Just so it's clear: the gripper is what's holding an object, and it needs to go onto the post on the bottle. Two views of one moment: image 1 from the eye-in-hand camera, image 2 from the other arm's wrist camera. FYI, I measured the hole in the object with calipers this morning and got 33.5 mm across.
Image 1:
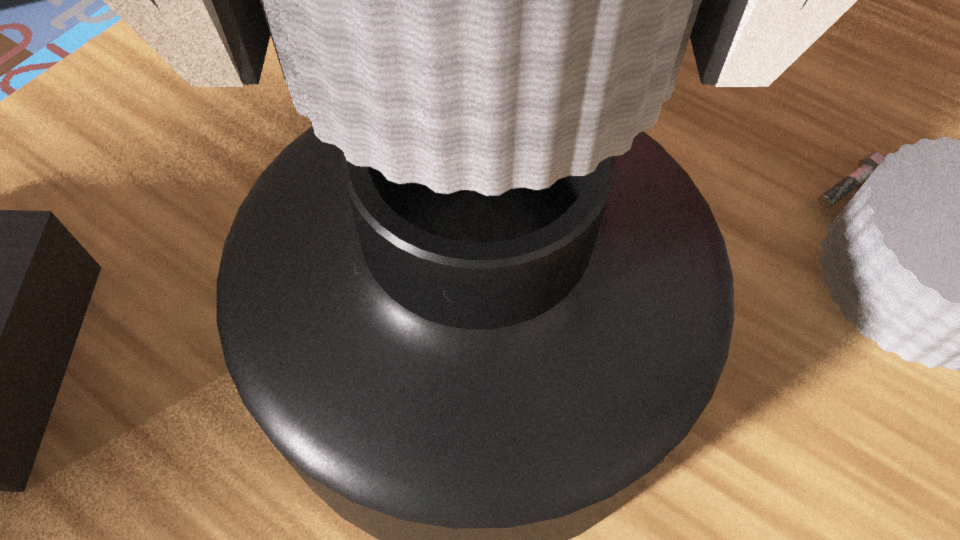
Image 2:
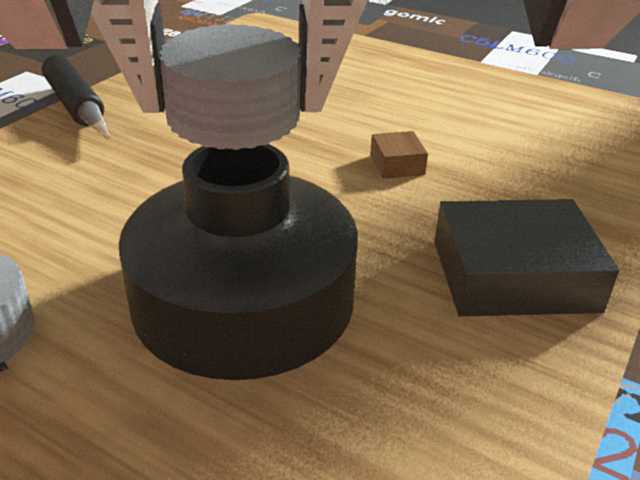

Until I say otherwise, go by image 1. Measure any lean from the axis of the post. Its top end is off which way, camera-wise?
Away from the camera.
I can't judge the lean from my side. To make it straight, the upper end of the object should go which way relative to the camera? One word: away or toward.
toward
